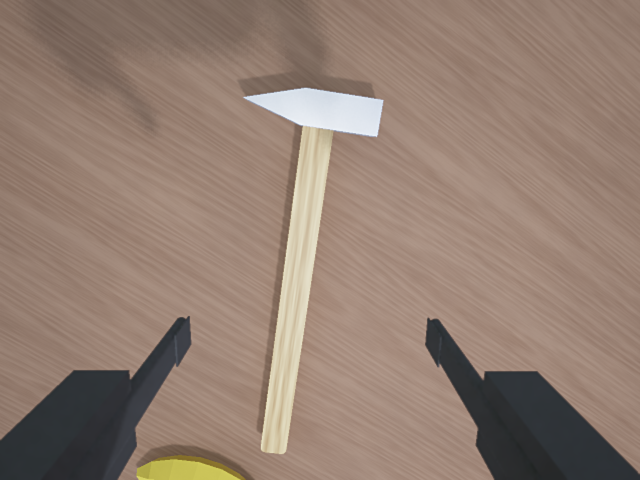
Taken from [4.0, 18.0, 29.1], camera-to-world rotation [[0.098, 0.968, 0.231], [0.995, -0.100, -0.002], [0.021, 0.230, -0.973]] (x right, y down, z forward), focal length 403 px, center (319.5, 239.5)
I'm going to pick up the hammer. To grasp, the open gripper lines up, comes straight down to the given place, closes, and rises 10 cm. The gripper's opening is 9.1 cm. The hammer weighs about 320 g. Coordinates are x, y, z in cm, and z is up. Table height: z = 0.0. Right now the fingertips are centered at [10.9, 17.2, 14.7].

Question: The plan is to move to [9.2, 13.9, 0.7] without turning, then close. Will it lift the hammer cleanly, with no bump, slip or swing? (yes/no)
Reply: no

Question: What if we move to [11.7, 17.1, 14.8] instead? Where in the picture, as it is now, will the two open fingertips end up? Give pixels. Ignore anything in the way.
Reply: [191, 350] and [425, 350]

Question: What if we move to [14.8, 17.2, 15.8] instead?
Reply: [199, 437] and [438, 437]

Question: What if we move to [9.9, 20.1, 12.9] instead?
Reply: [267, 281] and [480, 283]

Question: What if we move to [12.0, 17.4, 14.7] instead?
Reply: [200, 353] and [431, 354]
